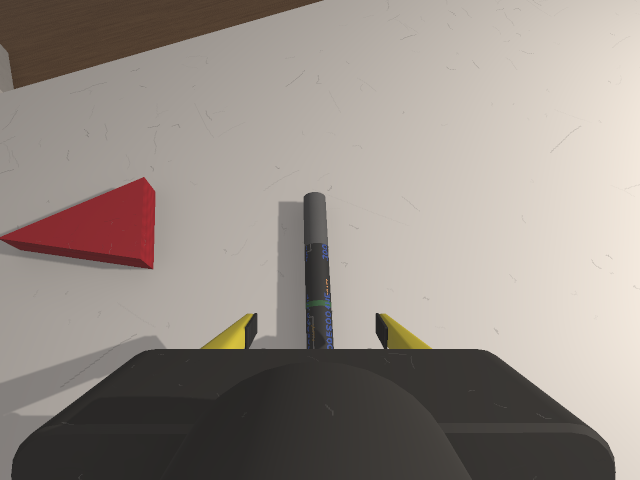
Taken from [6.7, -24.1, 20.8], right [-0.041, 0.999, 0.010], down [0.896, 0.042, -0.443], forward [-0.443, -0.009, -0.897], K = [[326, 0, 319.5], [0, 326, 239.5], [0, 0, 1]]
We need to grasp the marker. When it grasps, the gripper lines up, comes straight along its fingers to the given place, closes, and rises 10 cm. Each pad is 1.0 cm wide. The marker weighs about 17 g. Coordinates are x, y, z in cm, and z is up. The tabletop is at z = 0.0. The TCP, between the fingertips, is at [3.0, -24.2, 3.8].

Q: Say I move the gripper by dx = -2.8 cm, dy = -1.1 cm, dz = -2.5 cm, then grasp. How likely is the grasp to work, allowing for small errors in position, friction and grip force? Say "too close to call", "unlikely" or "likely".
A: too close to call

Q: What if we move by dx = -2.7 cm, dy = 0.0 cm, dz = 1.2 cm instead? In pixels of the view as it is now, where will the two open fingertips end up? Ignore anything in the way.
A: [260, 266] and [377, 266]
